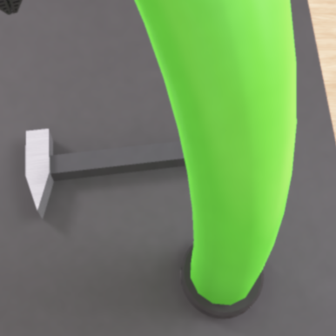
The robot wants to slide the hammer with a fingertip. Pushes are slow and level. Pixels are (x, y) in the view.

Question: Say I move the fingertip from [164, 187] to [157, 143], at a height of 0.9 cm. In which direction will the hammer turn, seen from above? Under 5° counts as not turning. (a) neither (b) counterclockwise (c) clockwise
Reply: b
